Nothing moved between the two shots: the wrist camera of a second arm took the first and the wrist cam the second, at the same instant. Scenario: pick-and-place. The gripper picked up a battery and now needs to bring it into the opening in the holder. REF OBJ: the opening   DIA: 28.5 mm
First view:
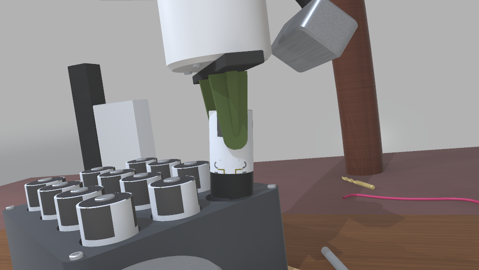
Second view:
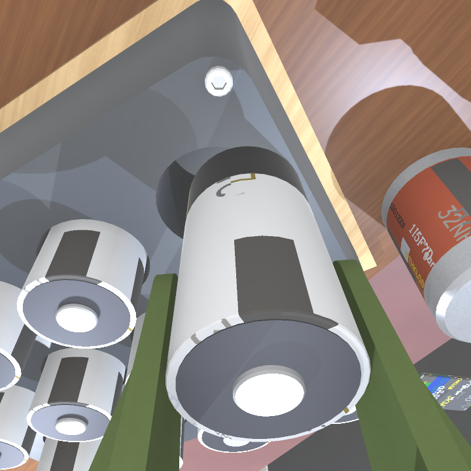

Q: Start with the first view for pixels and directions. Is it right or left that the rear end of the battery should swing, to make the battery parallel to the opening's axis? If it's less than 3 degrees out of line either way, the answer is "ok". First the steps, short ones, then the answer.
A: Tip at (232, 193)
20 mm back along its center line: (231, 160)
If it were straight, that would be at (227, 161)
The difference has a component of 3.7 px right
At about 1.68 px/mm, that's 3.7 / 1.68 = 2.2 mm
Its rear end leans asin(2.2 / 20) = 6° that way, so its tip points left
=> Left
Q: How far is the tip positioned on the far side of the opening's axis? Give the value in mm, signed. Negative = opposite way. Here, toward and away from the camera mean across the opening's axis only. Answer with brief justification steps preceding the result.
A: The first view: tip at (232, 193), opening at (228, 194)
The second view: tip at (245, 199), opening at (217, 201)
Let g be the gap along the axis, d the offset away from the first view's camera, and s the offset to the right in the first view
s ≈ 2.6 mm
In the first view it looks 0.1 mm out along the axis: 0.97 g + 0.24 d = 0.1
In the second view it looks 6.6 mm across the axis (right is positive): -0.99 d + 0.15 s = 6.6
Solving: g = 1.7 mm, d = -6.3 mm
=> -6.3
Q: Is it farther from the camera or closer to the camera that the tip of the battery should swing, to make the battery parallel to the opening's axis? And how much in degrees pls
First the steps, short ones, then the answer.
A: If it were straight, the battery would be seen about 76° from end-on
It's seen about 78° from end-on
Its rear end leans 78 - 76 = 2° farther from the camera, so its tip points closer to the camera
=> Farther, 2 degrees
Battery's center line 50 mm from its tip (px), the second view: (268, 386)
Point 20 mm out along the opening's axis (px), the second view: (218, 260)
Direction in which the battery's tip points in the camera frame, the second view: [-0.04, -0.55, 0.84]
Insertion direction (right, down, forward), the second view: [-0.05, -0.64, 0.77]
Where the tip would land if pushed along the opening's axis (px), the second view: (245, 195)
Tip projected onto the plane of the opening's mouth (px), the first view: (232, 196)
